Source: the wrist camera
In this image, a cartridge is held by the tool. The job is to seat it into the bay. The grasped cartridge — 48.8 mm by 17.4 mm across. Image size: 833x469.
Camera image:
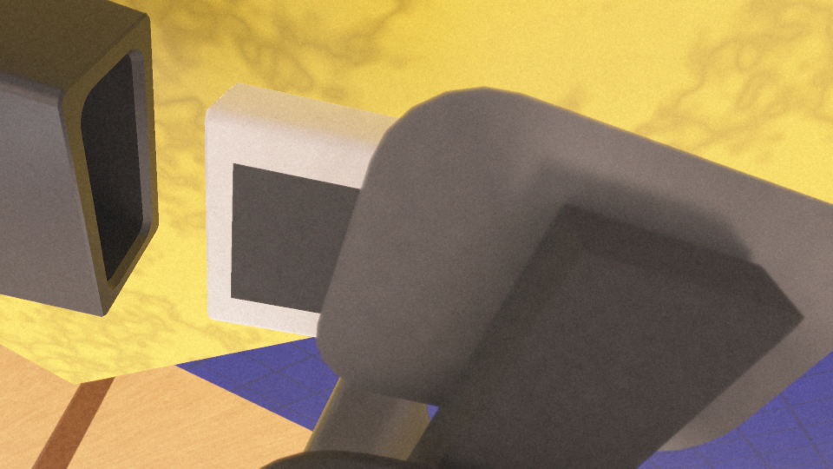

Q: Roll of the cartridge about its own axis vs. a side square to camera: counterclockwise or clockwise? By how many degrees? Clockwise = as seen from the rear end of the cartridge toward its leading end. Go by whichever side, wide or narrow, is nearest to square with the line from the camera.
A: Counterclockwise, 34 degrees
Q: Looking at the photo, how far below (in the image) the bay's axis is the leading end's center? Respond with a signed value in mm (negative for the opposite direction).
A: -0.1
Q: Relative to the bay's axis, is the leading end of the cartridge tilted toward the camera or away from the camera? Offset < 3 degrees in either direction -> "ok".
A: Away
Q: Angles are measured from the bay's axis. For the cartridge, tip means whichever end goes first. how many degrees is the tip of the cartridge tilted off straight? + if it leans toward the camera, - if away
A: -6°
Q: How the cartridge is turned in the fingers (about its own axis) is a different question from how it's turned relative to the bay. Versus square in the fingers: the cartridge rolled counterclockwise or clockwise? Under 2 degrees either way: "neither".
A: Clockwise
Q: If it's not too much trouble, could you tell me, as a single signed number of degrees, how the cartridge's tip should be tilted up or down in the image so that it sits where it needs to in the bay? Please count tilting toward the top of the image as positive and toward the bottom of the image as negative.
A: +5°
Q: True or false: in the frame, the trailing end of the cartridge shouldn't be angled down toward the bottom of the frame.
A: False
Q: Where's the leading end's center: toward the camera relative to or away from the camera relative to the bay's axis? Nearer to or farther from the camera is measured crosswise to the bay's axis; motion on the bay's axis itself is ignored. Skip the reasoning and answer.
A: Toward
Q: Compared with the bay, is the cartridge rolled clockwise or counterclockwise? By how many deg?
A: Clockwise, 13 degrees
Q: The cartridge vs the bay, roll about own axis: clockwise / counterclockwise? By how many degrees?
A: Clockwise, 13 degrees
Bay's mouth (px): (124, 181)
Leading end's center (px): (221, 207)
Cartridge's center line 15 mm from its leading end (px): (295, 222)
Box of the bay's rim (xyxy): [83, 49, 150, 289]
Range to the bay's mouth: 12.1 cm
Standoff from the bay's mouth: 20.3 mm
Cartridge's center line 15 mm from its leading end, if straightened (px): (294, 228)
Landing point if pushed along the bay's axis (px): (115, 178)
